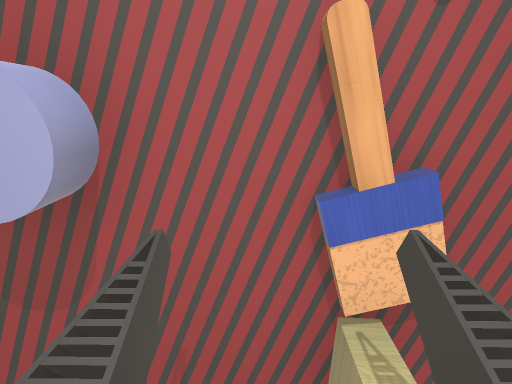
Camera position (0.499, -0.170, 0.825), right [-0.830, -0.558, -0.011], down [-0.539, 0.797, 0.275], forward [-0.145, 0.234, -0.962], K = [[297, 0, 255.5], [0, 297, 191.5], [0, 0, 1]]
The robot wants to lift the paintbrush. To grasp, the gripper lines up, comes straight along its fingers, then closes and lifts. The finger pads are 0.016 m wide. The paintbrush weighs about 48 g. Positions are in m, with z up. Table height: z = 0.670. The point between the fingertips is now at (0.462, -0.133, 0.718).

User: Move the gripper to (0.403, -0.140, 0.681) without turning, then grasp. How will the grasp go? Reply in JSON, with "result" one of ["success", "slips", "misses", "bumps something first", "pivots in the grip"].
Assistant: {"result": "success"}

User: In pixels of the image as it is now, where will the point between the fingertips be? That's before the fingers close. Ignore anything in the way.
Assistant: (375, 258)

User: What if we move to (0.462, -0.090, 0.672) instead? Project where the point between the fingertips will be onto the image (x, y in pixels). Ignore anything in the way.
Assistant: (235, 263)
